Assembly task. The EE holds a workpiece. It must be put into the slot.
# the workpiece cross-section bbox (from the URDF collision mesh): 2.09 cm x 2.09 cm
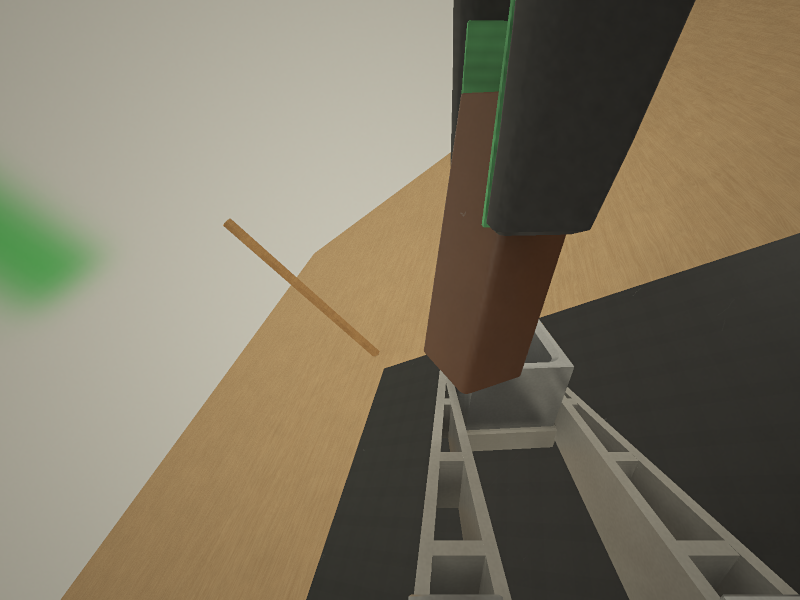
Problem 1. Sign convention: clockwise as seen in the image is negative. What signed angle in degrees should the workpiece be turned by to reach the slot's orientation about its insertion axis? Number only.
-24
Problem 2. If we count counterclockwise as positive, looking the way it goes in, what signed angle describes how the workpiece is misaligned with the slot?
24°
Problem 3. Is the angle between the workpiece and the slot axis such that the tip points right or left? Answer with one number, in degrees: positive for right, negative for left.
-3
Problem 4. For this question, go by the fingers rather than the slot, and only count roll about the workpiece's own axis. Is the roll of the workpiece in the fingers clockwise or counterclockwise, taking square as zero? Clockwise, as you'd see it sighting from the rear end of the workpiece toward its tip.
Counterclockwise
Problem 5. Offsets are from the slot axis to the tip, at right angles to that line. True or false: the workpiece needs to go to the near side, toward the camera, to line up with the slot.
False
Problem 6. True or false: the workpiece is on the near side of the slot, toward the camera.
True
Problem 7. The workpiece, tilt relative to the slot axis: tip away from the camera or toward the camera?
Toward
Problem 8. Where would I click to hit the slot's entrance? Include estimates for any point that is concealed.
(508, 336)
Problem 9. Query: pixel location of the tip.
(470, 362)
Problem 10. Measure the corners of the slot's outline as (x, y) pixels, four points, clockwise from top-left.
(466, 318), (528, 317), (557, 358), (484, 360)
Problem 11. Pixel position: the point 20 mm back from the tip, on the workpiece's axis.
(484, 301)
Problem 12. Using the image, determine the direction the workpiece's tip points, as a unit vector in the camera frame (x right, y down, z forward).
[-0.09, 0.88, 0.46]
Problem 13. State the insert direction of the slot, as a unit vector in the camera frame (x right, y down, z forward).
[-0.01, 0.86, 0.51]
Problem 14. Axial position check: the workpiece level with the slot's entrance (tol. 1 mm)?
No
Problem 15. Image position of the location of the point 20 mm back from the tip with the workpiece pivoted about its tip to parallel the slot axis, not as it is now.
(479, 302)
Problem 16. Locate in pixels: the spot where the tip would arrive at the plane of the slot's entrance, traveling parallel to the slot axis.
(467, 381)
